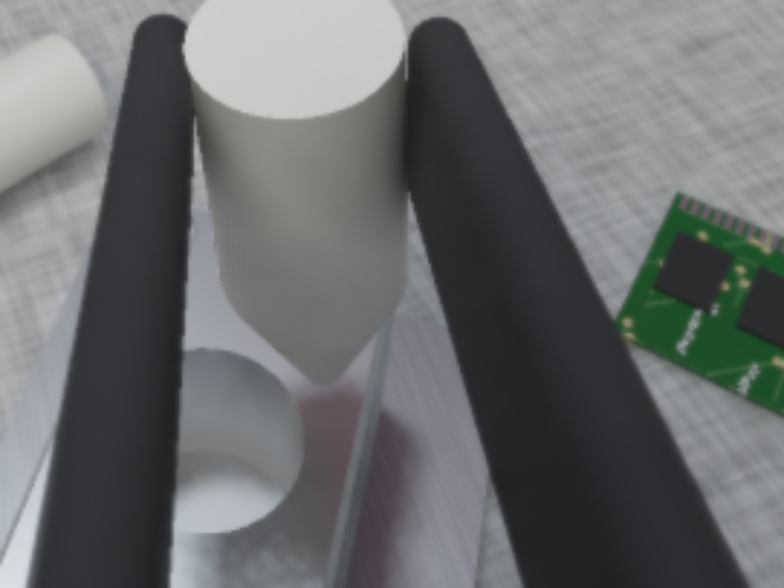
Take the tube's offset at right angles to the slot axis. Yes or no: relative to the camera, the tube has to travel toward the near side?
Yes

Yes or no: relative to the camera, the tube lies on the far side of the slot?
Yes

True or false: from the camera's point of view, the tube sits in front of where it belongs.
False

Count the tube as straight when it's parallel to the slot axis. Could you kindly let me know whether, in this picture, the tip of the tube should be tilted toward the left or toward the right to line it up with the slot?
The tip should be tilted toward the left.

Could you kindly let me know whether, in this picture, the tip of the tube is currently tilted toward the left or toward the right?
The tip is tilted toward the right.

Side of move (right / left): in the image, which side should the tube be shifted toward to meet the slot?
Left

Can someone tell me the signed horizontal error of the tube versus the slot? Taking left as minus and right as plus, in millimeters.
+14 mm
